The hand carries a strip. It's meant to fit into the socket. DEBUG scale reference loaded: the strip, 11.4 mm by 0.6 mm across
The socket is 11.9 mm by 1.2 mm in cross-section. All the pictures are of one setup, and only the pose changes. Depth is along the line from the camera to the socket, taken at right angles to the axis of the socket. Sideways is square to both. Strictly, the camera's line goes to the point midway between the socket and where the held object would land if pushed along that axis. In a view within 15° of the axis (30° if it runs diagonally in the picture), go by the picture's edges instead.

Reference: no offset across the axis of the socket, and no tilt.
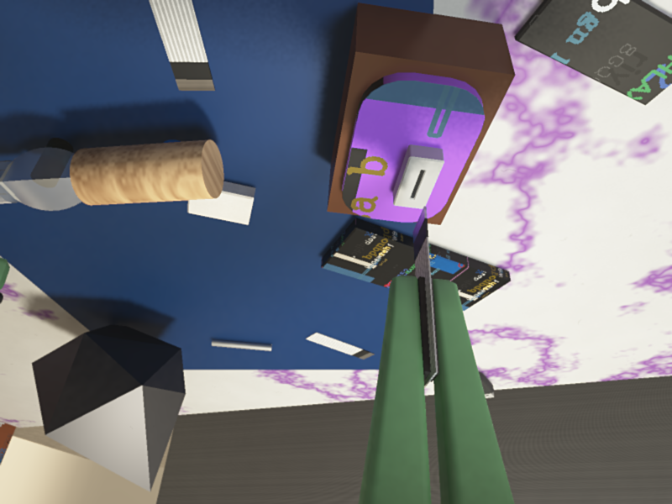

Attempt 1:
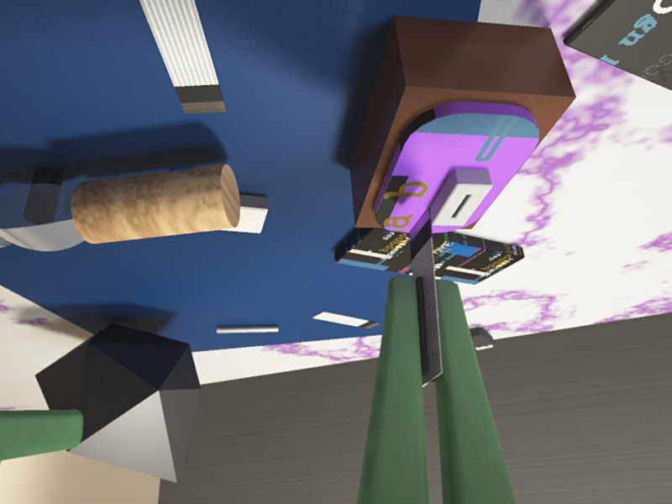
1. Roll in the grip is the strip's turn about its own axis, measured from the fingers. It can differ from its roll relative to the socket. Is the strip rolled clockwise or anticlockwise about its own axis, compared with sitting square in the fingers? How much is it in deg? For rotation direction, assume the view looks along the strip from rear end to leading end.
clockwise, 10.5 deg
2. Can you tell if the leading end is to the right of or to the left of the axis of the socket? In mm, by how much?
left, 11.2 mm
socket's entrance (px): (460, 207)
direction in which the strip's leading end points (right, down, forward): [0.05, -0.82, 0.57]

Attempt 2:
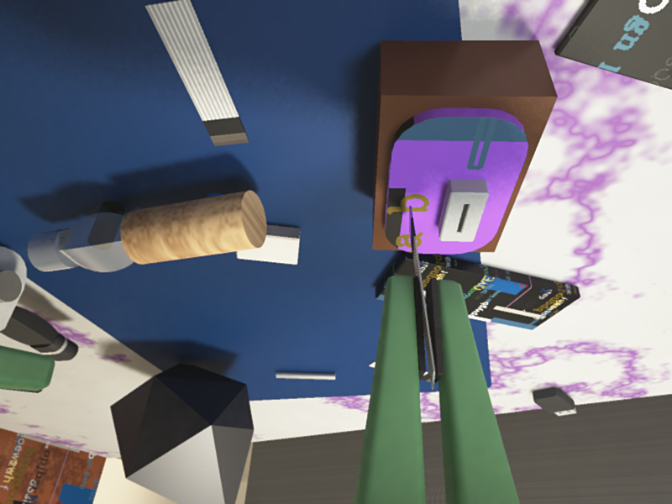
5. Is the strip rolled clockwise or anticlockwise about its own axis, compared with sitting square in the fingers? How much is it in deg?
anticlockwise, 14.7 deg
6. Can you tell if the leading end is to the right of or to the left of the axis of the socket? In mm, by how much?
left, 13.8 mm
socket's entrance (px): (462, 219)
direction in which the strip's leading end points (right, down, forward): [-0.02, -0.82, 0.58]

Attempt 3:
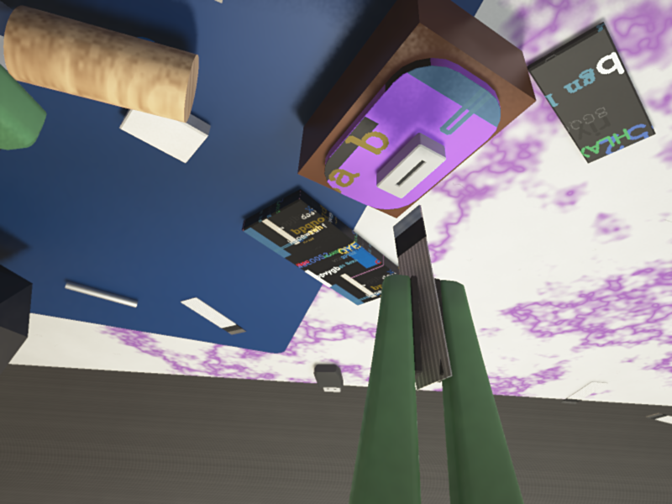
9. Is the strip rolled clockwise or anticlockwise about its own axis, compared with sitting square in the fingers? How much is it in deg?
clockwise, 24.5 deg
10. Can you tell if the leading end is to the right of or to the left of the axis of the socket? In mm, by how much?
left, 1.5 mm
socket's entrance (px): (410, 173)
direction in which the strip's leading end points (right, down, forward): [-0.06, -0.85, 0.52]

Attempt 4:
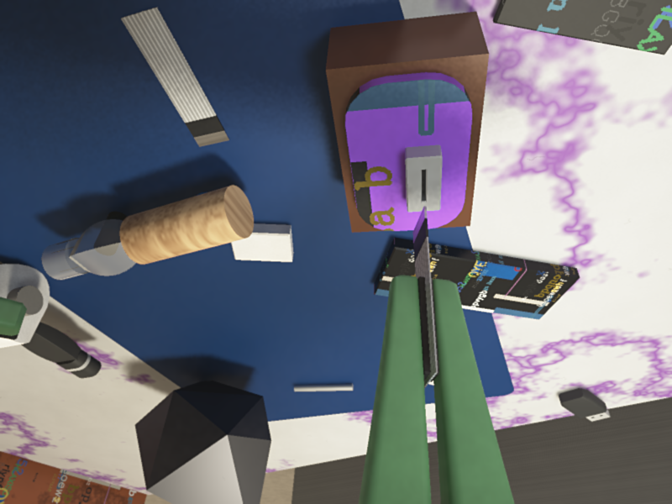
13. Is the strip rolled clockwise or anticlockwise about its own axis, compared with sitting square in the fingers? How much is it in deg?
0.0 deg
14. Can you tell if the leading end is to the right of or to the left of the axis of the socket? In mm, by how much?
left, 2.0 mm
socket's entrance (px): (423, 186)
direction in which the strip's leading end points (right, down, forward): [0.05, -0.82, 0.57]

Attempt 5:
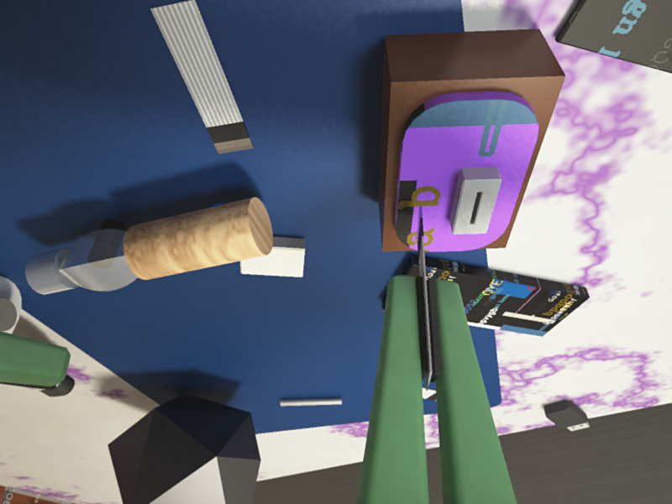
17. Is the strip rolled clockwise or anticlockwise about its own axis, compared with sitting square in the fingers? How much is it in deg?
anticlockwise, 11.5 deg
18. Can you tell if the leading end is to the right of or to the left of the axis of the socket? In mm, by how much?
left, 15.0 mm
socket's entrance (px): (475, 209)
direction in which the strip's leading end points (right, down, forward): [0.05, -0.82, 0.57]

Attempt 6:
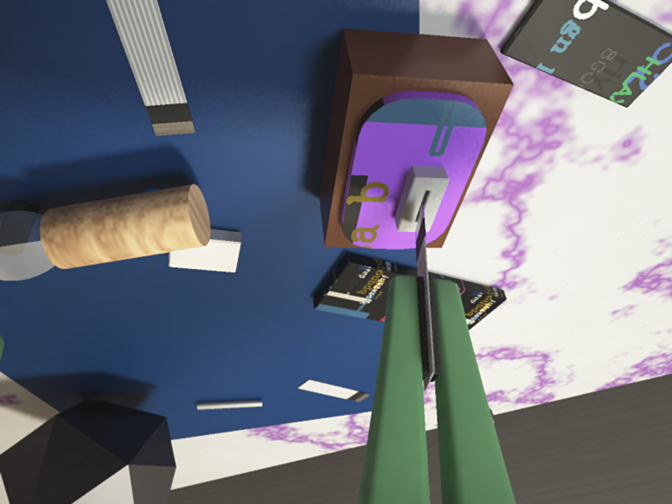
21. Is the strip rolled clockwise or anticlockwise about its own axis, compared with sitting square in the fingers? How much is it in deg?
anticlockwise, 6.1 deg
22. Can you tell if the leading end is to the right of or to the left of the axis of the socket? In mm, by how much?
left, 1.7 mm
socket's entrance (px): (422, 207)
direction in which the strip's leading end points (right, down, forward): [0.05, -0.82, 0.57]

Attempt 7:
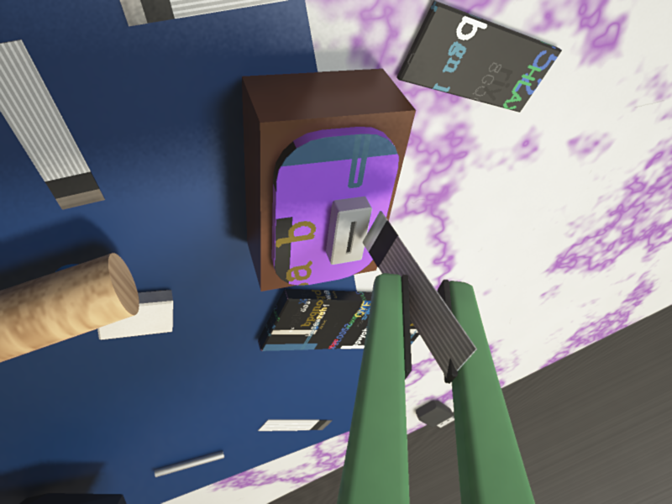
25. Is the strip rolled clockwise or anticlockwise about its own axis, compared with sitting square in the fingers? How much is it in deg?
clockwise, 16.0 deg
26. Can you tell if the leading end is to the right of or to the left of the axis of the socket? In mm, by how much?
right, 6.4 mm
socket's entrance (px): (351, 238)
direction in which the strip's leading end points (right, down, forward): [-0.39, -0.69, 0.61]
